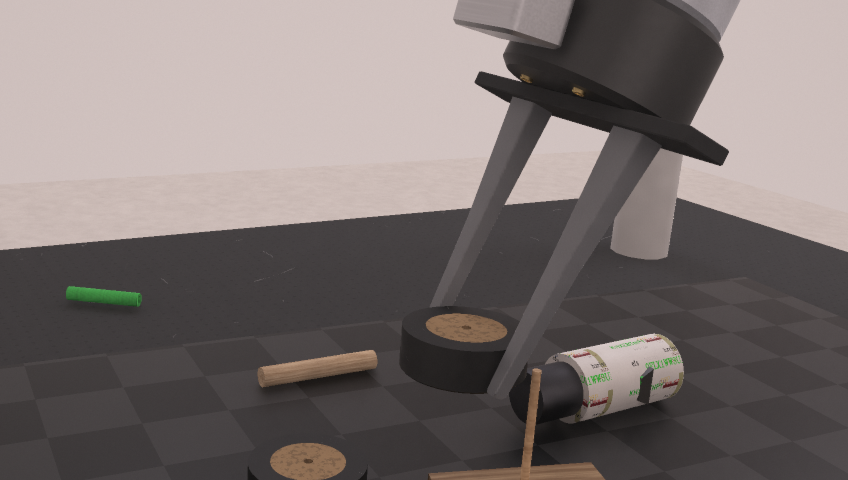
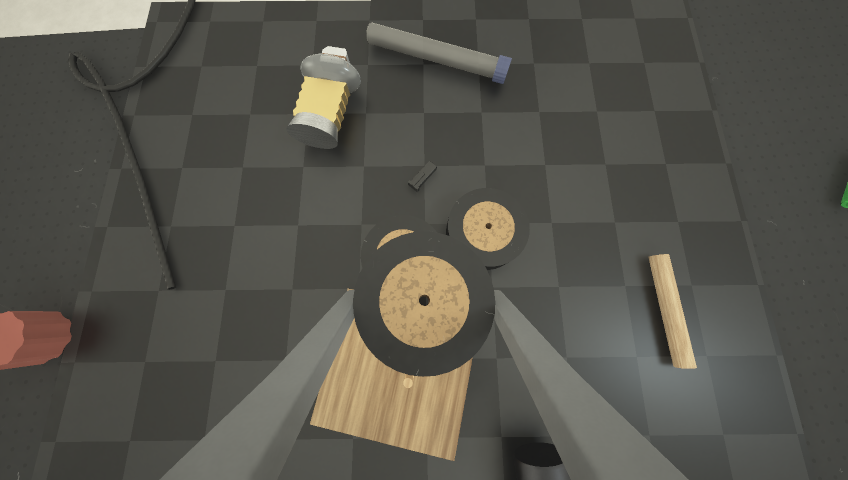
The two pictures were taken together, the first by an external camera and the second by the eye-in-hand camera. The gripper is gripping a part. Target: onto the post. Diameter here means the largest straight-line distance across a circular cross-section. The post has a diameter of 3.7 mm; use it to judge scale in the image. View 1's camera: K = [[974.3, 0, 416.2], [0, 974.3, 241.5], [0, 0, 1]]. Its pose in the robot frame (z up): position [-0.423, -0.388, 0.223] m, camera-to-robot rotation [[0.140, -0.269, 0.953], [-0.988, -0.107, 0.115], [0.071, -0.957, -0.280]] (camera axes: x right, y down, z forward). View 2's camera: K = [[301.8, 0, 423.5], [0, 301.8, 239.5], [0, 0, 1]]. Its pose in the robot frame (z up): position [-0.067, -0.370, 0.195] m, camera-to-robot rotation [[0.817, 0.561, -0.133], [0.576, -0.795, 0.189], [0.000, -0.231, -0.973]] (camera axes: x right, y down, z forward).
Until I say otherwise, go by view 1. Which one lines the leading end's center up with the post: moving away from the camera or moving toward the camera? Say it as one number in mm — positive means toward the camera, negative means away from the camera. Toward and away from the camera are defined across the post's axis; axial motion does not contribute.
-12.5
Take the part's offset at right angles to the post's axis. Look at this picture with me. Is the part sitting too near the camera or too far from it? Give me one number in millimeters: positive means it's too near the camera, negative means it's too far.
+12.5 mm
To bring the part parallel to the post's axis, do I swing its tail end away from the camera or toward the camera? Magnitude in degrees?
Toward, 1 deg
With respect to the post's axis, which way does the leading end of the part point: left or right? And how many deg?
0 deg
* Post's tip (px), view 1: [536, 370]
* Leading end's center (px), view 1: [462, 368]
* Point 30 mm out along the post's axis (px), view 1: [545, 300]
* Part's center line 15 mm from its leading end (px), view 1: [465, 332]
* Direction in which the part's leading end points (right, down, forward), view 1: [-0.08, 0.96, 0.26]
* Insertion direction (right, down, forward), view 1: [-0.07, 0.96, 0.28]
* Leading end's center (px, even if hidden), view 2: [423, 301]
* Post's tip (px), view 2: [408, 383]
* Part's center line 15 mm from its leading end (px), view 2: [424, 300]
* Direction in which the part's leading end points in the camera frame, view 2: [-0.02, 0.22, 0.98]
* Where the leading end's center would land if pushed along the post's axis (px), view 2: [423, 301]
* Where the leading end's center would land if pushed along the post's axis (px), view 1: [461, 374]
